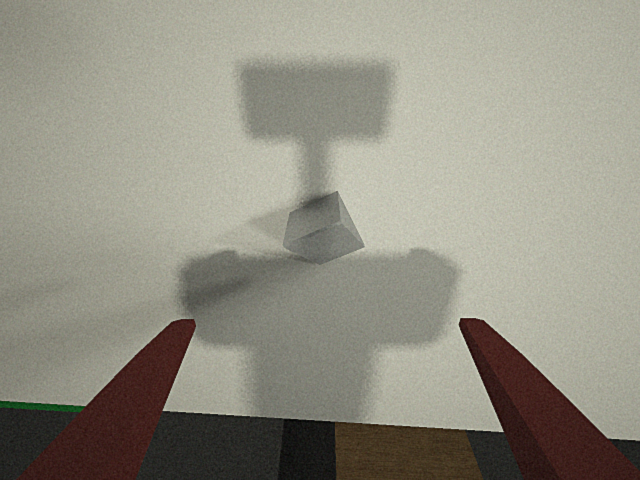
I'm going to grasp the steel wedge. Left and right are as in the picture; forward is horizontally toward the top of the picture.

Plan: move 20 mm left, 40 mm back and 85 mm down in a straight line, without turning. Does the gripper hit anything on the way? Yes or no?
Yes
